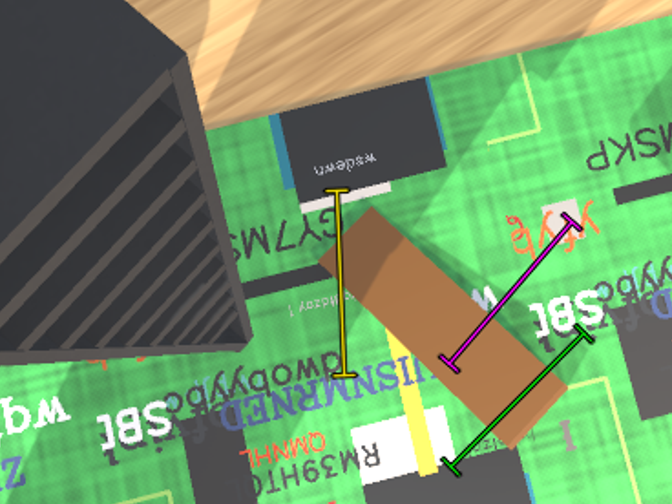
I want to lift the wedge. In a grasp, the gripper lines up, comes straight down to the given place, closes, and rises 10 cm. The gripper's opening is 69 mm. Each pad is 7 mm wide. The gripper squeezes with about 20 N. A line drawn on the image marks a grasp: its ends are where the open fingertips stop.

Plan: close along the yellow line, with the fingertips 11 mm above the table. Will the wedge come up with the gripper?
No
